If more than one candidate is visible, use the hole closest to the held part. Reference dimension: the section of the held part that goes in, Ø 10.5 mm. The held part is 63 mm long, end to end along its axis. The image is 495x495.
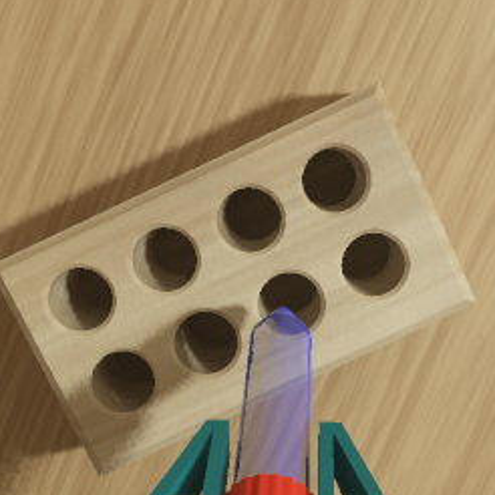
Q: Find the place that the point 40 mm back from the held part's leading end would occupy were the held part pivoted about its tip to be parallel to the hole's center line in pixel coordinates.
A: (282, 358)
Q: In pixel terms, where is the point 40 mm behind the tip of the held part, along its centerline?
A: (273, 454)
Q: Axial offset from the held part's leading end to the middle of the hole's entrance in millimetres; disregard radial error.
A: Unclear when looking along the axis: roughly 6 to 25 mm. A look from the side would help.
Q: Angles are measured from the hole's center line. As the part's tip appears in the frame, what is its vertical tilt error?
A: Tip tilted up
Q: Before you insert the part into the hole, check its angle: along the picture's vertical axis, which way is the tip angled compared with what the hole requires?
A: Up
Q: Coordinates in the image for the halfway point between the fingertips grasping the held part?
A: (273, 440)
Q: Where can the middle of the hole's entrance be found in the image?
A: (289, 304)
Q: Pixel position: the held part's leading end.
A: (282, 313)
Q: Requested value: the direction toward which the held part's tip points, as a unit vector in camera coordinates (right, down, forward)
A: [0.00, -0.50, 0.87]
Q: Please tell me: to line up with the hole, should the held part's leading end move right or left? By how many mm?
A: right, 1.3 mm
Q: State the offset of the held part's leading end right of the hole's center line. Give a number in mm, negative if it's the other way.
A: -1.3
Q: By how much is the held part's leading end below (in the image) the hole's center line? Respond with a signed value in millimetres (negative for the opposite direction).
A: -0.1
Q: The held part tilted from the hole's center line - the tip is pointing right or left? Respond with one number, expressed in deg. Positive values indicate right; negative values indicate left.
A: 2
